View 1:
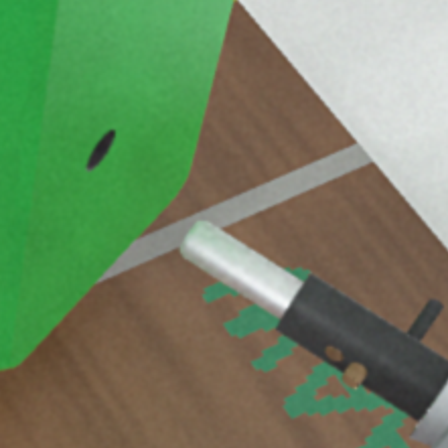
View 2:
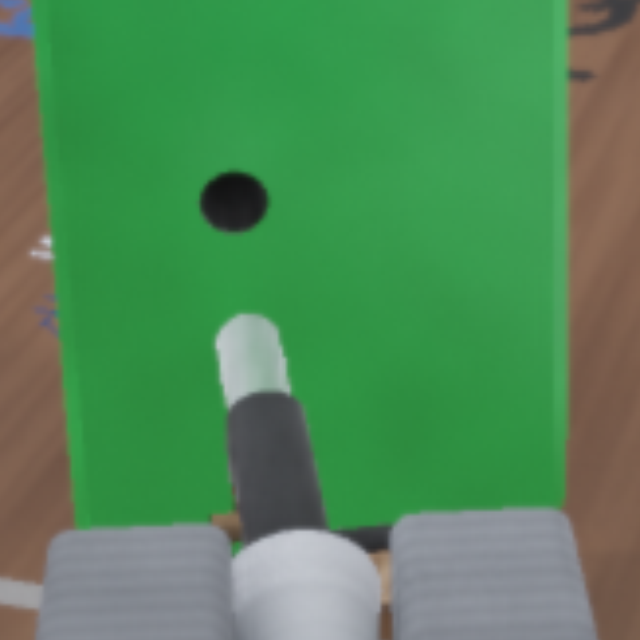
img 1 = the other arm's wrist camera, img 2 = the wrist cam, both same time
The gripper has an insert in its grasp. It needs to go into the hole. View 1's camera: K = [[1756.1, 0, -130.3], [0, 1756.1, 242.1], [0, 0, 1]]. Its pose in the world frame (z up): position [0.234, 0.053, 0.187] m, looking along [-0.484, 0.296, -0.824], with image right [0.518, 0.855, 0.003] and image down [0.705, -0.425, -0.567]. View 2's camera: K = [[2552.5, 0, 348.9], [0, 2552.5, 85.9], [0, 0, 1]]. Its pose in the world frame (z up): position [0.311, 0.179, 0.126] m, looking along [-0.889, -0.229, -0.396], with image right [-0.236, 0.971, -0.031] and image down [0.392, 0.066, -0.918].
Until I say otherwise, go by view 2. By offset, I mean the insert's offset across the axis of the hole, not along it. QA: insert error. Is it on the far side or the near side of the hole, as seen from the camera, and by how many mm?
Far side, 5 mm

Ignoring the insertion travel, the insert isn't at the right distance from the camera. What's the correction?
Bring it closer to the camera.

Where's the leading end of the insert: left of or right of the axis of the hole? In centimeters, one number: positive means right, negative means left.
0.0

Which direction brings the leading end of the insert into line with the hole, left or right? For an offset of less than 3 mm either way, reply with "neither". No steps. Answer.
neither

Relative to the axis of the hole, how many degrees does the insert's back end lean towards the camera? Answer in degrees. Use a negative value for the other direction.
-4

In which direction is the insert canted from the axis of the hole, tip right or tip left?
left

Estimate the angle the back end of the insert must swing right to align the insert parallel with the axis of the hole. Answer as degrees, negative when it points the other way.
-3
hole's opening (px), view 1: (101, 150)
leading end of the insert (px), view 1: (189, 235)
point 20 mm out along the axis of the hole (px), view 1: (267, 256)
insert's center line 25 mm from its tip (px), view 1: (406, 374)
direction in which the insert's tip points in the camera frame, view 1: [-0.79, -0.54, 0.28]
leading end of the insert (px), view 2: (246, 336)
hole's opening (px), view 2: (234, 202)
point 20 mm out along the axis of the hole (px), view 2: (246, 337)
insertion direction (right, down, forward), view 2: [-0.08, -0.39, 0.92]
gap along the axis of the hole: 1.2 cm
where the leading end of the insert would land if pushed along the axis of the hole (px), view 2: (239, 259)
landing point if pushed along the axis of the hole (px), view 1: (97, 176)

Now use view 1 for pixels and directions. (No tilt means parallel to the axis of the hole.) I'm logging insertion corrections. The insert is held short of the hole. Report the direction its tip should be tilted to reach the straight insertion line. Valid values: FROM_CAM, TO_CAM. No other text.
FROM_CAM

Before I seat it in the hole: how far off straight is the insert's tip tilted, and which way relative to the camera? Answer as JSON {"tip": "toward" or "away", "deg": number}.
{"tip": "toward", "deg": 5}
